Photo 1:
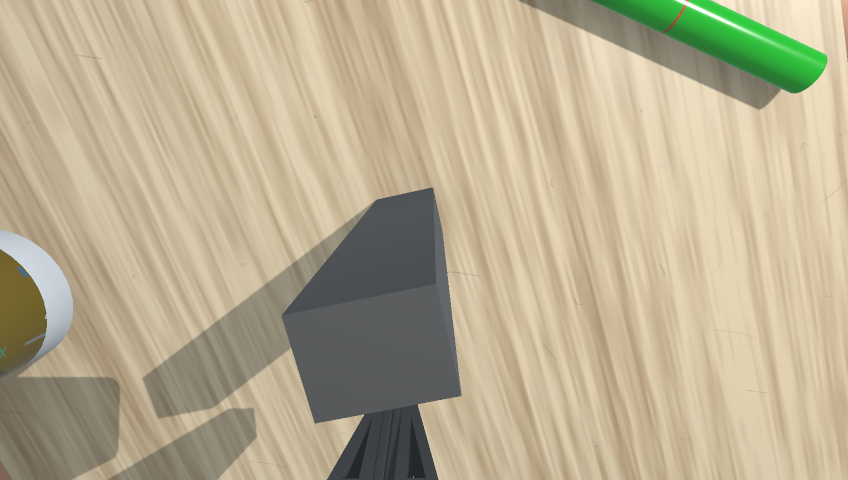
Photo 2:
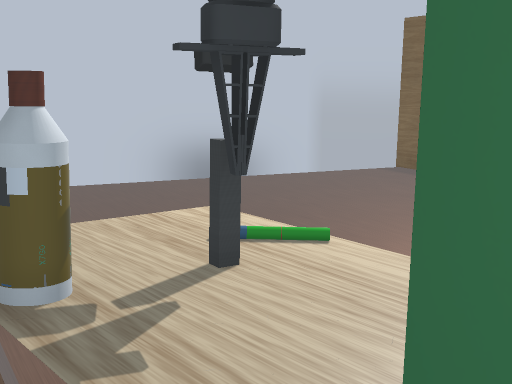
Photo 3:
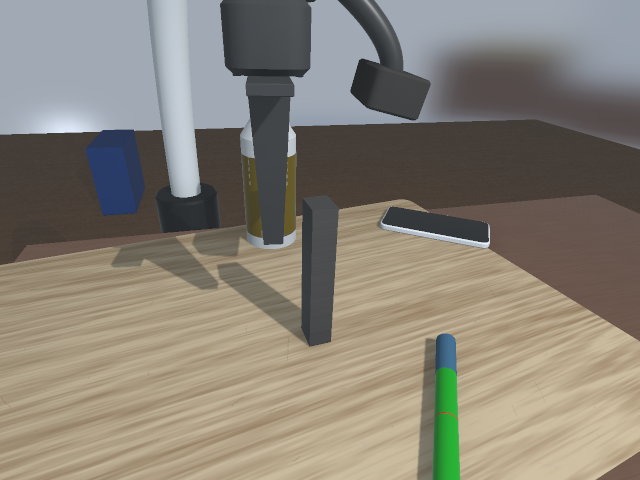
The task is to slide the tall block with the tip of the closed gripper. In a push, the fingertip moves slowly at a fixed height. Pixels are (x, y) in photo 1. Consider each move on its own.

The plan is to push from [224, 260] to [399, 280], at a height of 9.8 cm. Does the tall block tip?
Yes

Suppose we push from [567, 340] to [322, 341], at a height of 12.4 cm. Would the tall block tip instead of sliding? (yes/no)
yes
